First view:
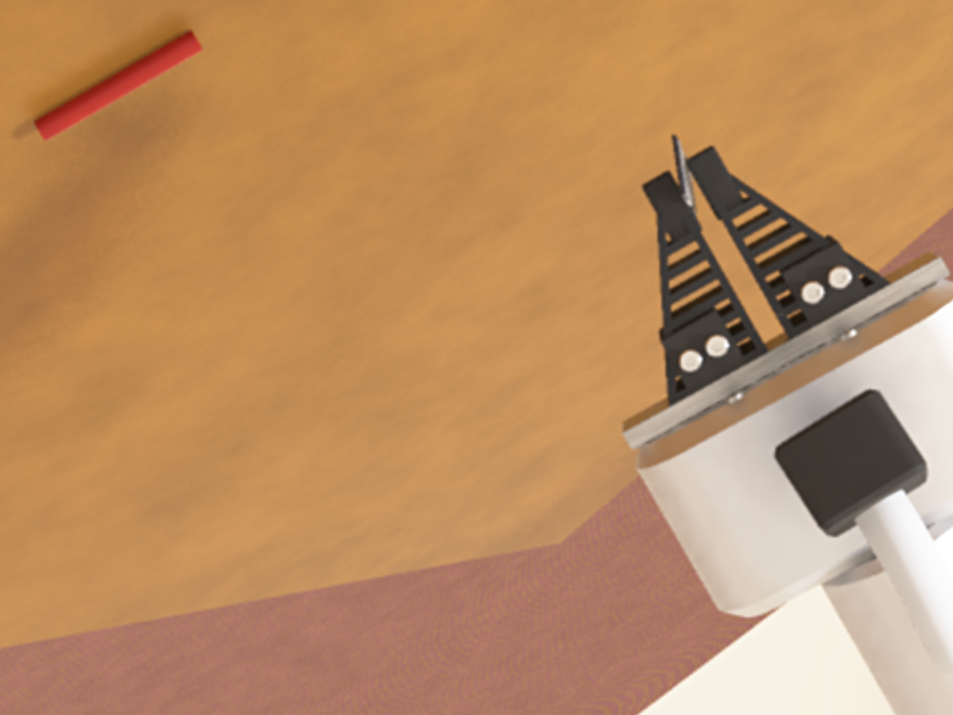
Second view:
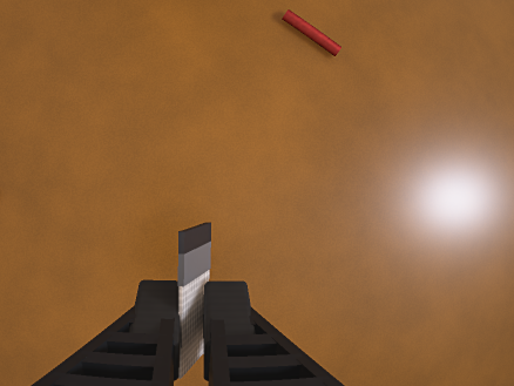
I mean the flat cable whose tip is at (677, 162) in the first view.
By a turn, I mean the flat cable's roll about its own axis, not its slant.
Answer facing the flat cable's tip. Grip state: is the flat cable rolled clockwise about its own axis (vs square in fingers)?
yes
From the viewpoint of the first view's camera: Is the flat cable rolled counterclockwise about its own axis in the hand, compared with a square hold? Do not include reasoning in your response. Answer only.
no
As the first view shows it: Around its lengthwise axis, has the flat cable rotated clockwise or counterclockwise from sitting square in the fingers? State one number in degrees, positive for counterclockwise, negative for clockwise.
-20
